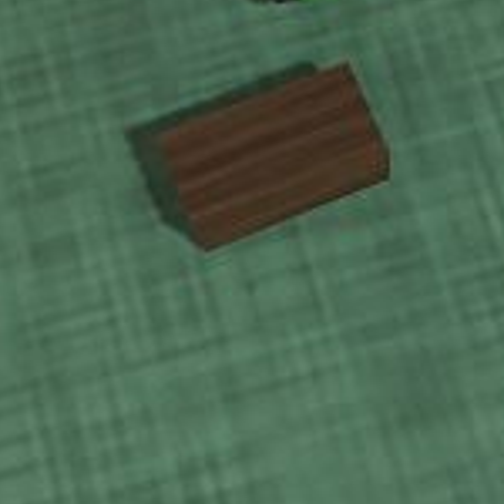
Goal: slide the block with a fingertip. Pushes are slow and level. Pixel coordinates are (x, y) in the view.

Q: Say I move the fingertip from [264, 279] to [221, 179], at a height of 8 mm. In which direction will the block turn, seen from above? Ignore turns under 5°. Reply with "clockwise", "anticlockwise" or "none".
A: clockwise
